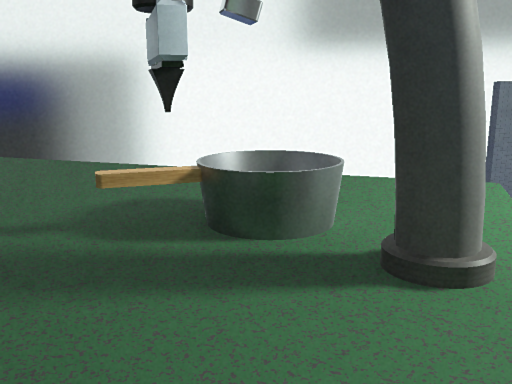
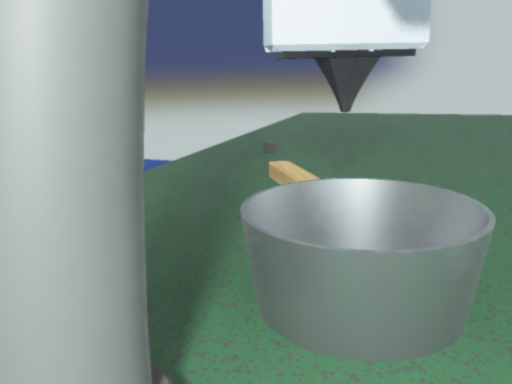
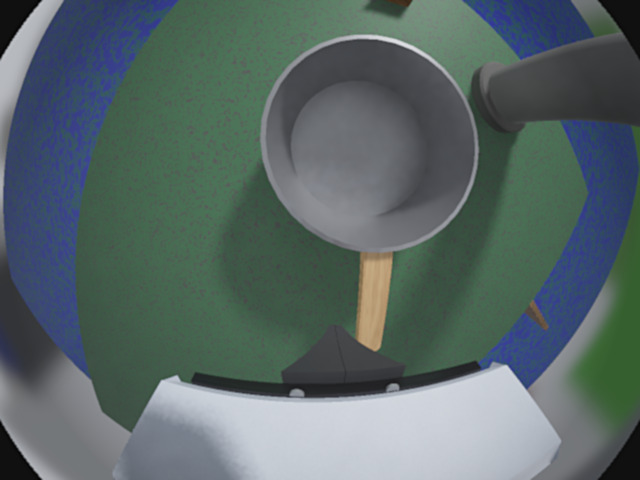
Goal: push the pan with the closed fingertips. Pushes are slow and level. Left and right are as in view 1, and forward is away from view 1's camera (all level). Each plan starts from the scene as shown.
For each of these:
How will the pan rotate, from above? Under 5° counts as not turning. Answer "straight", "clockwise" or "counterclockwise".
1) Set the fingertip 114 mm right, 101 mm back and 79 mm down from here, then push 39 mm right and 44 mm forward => counterclockwise
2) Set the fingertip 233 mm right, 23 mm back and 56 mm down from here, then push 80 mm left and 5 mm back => clockwise
